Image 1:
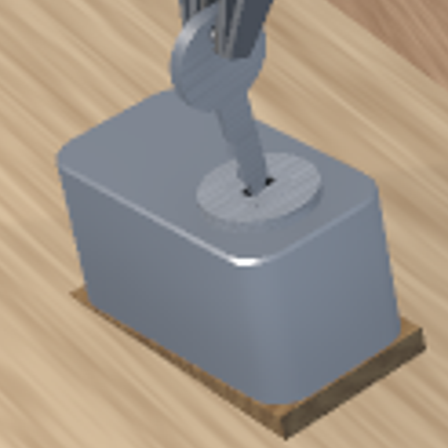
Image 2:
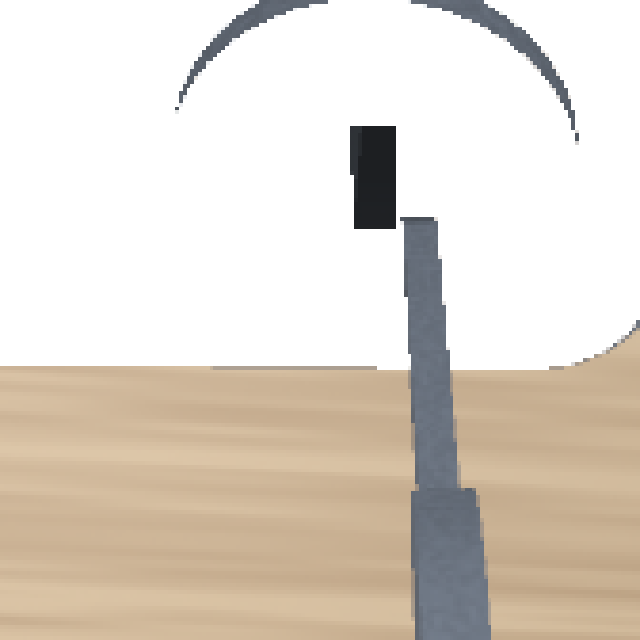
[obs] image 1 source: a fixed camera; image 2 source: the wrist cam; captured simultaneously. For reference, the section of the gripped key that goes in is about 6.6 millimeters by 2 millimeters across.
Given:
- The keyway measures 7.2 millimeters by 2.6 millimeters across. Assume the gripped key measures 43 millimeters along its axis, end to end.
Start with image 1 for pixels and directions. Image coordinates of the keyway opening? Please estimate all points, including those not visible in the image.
(258, 186)
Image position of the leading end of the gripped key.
(255, 191)
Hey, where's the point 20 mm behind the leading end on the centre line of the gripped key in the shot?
(233, 111)
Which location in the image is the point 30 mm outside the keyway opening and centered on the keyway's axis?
(232, 51)
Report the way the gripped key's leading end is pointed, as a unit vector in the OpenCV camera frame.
[0.08, 0.70, 0.71]
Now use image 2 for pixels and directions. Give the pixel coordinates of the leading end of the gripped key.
(418, 229)
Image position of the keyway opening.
(374, 177)
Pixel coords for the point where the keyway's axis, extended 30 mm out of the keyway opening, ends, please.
(346, 546)
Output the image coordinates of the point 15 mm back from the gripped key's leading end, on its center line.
(432, 424)
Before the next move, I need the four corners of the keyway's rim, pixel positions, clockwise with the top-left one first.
(350, 124), (396, 124), (397, 229), (352, 228)
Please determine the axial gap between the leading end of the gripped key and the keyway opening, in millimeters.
1.3
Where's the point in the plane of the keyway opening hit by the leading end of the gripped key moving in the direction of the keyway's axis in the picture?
(419, 216)
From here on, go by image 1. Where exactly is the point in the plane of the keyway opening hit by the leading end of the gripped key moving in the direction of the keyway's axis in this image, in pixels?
(256, 197)
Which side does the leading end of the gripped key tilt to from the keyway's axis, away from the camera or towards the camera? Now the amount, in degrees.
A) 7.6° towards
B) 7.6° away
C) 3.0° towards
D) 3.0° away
B
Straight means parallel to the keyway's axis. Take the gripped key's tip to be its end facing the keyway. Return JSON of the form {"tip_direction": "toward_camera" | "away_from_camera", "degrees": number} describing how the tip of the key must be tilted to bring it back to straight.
{"tip_direction": "toward_camera", "degrees": 7.6}
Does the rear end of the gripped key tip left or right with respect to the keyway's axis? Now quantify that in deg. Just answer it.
3.3° left
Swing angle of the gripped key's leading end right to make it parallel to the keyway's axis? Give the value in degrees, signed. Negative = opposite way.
-3.3
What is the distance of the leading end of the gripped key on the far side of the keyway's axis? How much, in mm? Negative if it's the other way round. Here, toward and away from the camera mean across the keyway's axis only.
-3.6
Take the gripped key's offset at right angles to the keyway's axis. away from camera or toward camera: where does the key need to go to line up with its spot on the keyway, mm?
away from camera, 3.6 mm
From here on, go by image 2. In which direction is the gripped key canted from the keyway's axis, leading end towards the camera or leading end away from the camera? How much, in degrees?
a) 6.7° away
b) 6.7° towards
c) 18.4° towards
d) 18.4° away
b
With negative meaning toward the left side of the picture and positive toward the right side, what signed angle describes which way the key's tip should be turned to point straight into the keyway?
+4.8°
